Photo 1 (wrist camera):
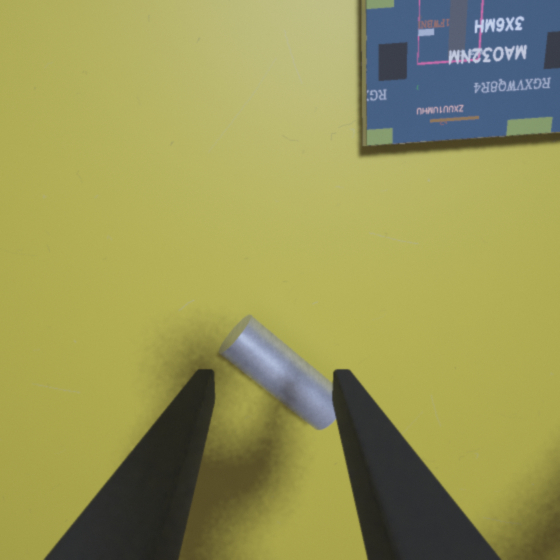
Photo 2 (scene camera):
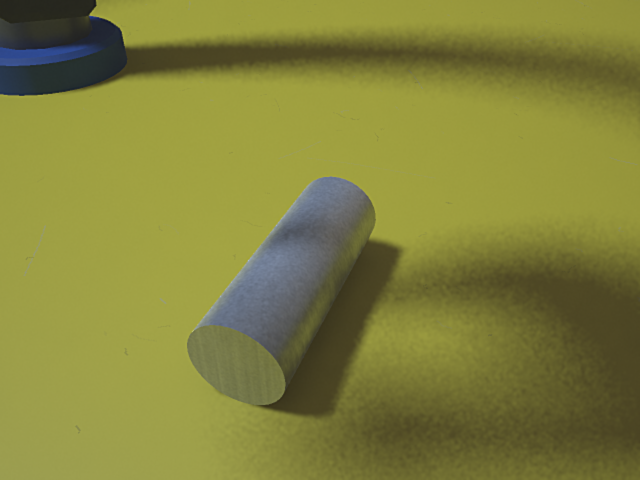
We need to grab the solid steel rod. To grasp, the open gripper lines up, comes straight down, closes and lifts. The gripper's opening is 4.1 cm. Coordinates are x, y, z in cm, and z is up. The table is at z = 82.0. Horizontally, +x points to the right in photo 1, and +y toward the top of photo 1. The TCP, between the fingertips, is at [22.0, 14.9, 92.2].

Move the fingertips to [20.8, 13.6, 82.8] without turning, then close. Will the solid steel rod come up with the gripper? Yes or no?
No
